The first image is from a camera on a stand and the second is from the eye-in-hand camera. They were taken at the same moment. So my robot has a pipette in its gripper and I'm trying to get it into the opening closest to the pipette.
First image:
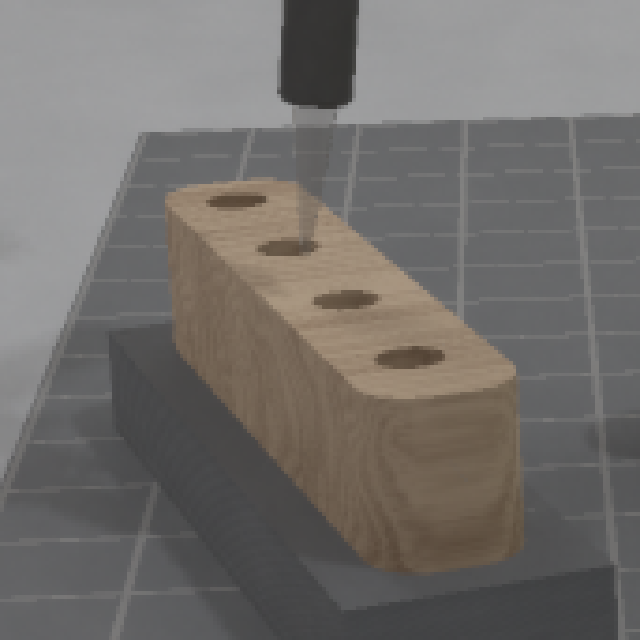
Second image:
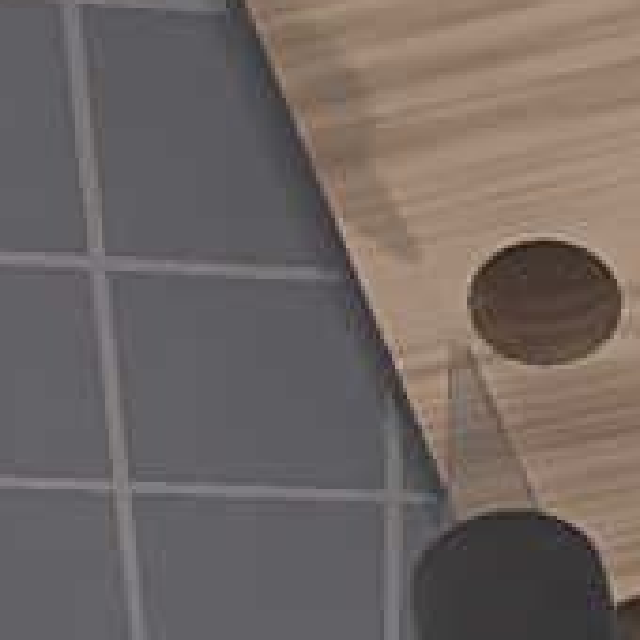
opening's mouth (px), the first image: x=345, y=299
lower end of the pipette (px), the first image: x=305, y=253
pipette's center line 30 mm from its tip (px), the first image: x=317, y=70
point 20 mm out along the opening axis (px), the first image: x=338, y=180
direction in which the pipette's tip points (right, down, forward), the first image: [-0.09, 0.97, 0.23]
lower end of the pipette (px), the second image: x=459, y=353
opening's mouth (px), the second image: x=545, y=304
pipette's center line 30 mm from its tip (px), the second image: x=517, y=633
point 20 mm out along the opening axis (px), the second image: x=551, y=485
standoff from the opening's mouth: 7.8 mm
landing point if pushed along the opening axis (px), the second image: x=459, y=286
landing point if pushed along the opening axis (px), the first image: x=308, y=299
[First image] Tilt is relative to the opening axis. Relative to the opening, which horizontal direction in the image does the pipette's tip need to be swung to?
Right
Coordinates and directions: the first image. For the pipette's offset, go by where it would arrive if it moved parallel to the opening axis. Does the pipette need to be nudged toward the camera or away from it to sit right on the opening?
Toward it
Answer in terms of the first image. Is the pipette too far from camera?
Yes
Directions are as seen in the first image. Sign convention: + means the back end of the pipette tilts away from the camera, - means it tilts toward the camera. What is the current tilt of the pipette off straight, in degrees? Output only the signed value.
+3.4
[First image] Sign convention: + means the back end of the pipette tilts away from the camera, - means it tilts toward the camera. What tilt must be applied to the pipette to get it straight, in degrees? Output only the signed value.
-3.4
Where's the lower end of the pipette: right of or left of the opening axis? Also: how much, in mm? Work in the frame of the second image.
left, 6.0 mm
